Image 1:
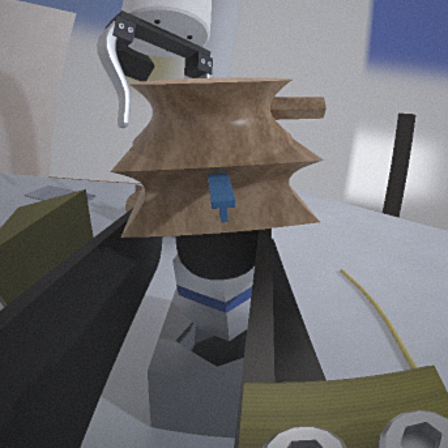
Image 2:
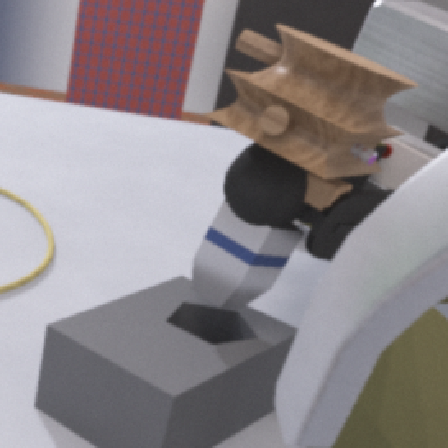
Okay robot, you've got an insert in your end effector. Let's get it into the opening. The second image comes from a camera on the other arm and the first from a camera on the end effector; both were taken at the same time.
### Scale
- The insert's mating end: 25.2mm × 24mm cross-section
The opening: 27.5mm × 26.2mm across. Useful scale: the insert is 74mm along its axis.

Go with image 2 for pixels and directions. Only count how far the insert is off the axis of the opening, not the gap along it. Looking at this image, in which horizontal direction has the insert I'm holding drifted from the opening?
To the left.

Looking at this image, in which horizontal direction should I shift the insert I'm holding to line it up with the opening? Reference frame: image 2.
To the right.

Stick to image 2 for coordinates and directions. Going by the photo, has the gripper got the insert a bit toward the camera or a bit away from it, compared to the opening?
A bit away from the camera, 2 mm.

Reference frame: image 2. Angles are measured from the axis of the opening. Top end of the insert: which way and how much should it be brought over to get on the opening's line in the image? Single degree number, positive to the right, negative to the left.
-14°

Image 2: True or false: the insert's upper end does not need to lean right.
true

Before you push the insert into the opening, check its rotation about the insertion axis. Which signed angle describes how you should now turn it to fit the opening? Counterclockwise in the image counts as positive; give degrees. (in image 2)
-7°

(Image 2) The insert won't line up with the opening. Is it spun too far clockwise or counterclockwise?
It's spun 7° too far counterclockwise.

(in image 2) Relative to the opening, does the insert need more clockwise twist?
Yes.
